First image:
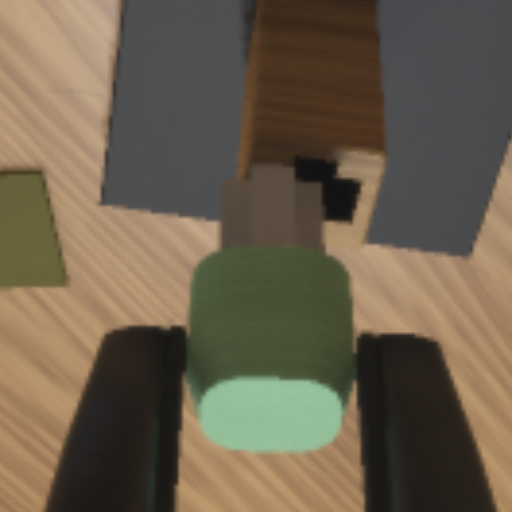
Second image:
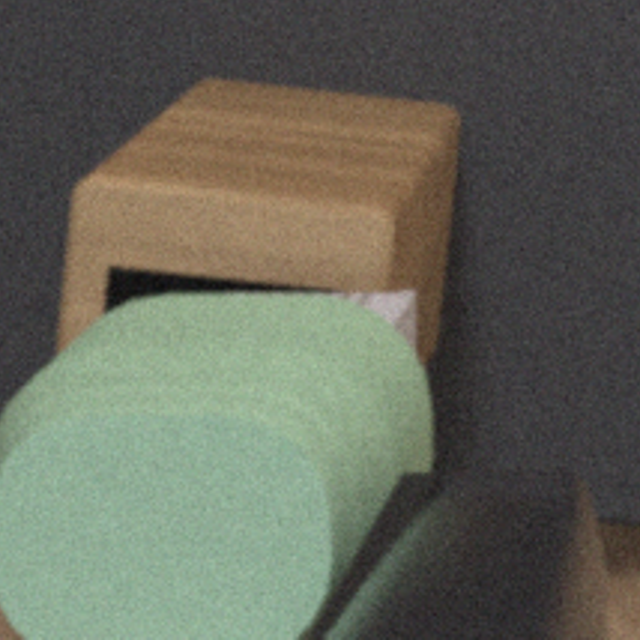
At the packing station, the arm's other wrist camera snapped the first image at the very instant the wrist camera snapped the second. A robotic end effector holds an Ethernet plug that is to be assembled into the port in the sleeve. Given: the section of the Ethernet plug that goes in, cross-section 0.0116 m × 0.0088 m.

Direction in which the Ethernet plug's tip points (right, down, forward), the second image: [-0.02, -0.08, 1.00]
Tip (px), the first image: (270, 201)
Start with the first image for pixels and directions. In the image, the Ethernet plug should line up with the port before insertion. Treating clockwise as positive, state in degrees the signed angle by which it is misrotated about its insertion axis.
-7°
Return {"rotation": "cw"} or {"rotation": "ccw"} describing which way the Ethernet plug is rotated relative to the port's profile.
{"rotation": "ccw"}
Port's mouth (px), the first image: (308, 195)
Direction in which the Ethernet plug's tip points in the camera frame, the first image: [0.00, -0.60, 0.80]
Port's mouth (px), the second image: (218, 344)
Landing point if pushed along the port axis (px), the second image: (306, 348)
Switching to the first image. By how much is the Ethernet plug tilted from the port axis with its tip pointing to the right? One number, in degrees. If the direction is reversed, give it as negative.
-2
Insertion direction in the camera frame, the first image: [0.03, -0.60, 0.80]
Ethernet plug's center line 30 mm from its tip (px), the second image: (176, 519)
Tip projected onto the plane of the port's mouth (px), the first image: (271, 191)
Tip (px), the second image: (301, 356)
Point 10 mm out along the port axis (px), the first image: (307, 251)
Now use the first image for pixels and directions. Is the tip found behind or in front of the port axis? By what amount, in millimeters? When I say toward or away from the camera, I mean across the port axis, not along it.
0 mm
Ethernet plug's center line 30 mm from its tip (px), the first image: (270, 391)
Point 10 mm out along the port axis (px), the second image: (183, 389)
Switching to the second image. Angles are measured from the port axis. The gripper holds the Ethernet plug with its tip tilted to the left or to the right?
The tip is tilted to the right.
